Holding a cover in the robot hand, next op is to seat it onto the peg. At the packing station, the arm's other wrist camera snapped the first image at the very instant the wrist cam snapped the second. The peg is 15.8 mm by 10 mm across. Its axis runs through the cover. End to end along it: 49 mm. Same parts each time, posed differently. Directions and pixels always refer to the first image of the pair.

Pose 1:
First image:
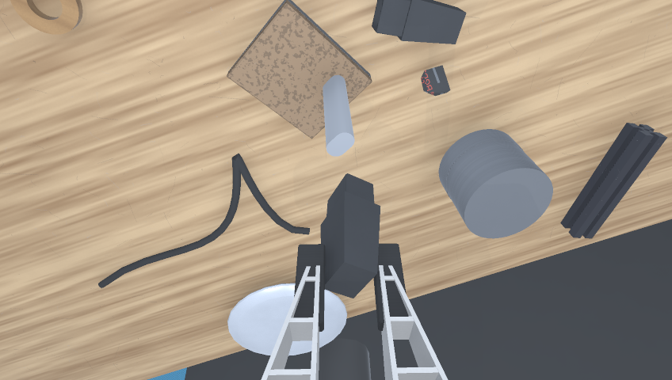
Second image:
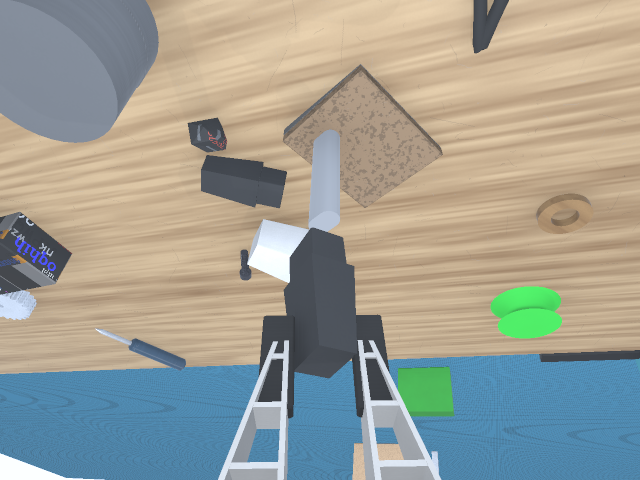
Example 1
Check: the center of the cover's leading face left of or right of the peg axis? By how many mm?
Right, 2.0 mm
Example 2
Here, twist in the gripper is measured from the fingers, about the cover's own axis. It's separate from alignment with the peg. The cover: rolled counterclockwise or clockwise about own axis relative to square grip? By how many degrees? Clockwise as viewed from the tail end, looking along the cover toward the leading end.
Clockwise, 27°
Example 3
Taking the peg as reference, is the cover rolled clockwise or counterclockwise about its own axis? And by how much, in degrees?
Counterclockwise, 16°
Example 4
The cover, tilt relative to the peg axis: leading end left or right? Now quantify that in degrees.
Right, 5°
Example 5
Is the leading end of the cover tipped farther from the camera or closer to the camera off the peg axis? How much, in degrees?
Farther, 1°
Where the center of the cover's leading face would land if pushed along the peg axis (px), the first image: (346, 160)

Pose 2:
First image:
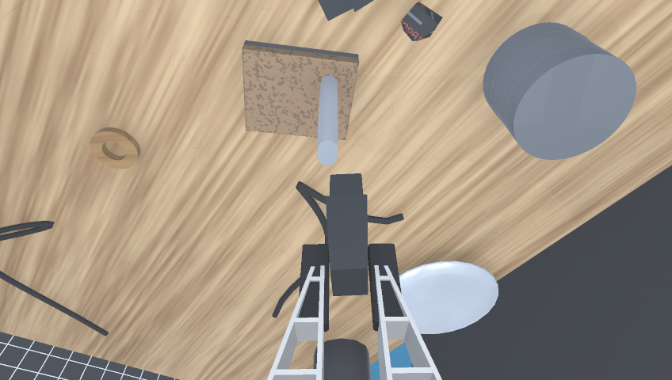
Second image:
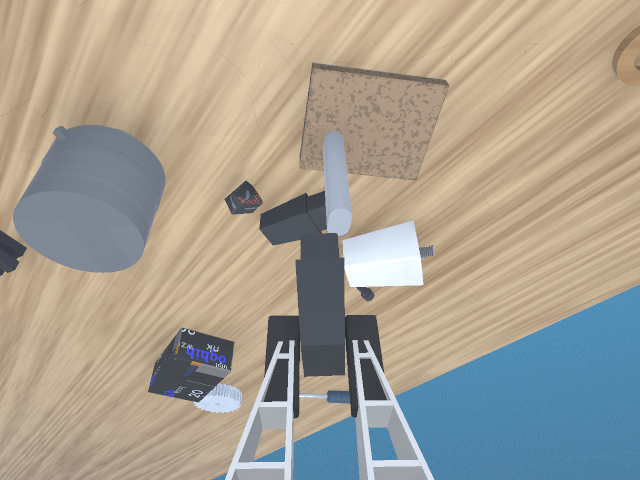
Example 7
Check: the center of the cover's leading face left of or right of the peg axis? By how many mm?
Right, 9.0 mm
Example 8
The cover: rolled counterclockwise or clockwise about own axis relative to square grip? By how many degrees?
Counterclockwise, 3°
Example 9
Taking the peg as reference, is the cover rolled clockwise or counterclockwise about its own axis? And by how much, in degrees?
Counterclockwise, 10°
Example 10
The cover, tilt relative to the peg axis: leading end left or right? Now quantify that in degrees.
0°
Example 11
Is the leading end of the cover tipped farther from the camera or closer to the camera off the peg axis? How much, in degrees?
0°
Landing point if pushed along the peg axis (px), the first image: (345, 159)

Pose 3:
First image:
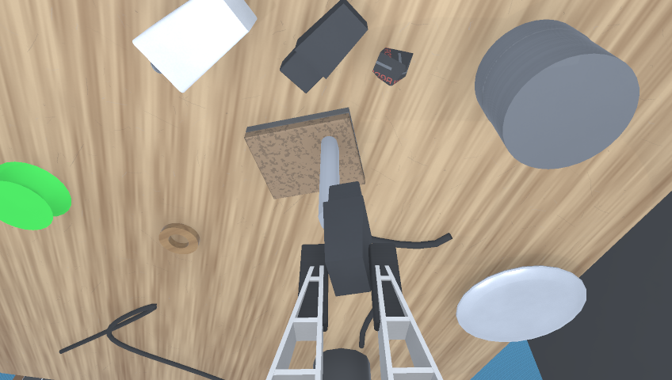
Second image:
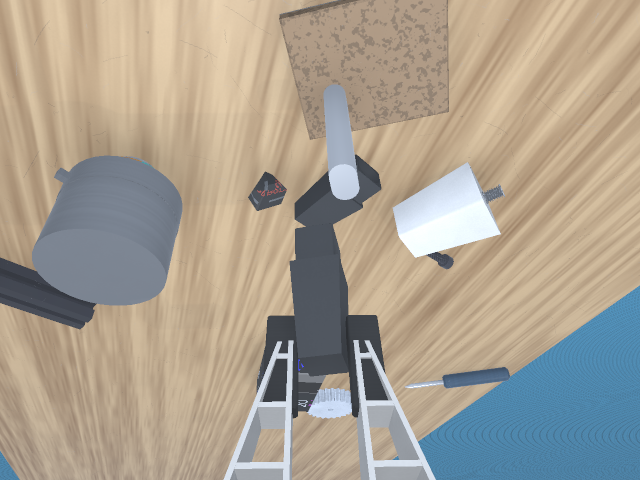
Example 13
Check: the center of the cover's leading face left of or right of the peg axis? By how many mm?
Right, 9.3 mm
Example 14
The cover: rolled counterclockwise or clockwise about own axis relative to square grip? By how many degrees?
Counterclockwise, 12°
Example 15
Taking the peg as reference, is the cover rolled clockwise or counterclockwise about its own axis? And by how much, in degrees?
Clockwise, 1°
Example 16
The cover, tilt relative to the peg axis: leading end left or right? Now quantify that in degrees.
Right, 1°
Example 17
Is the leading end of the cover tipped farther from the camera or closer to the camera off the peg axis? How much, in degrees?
Farther, 11°
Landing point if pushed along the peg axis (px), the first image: (347, 190)
